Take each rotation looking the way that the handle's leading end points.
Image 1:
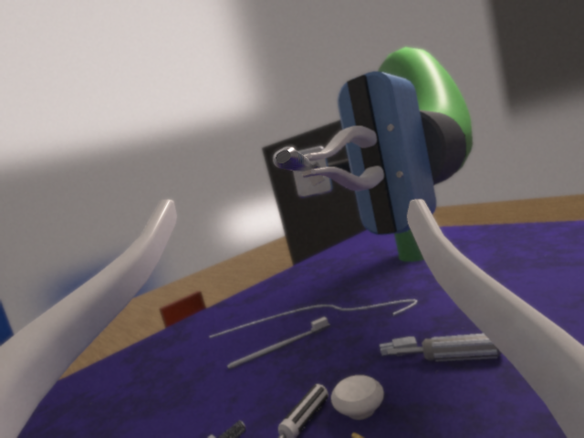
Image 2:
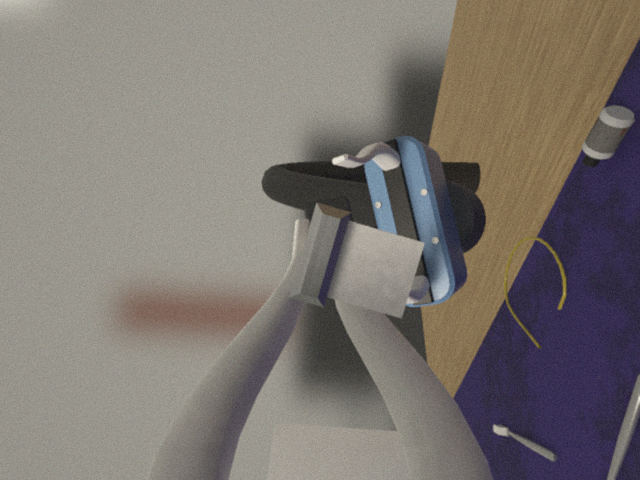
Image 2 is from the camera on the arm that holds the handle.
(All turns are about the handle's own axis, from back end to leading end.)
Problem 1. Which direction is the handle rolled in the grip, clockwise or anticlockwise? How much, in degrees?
Clockwise, 16 degrees

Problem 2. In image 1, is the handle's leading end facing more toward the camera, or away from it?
Toward
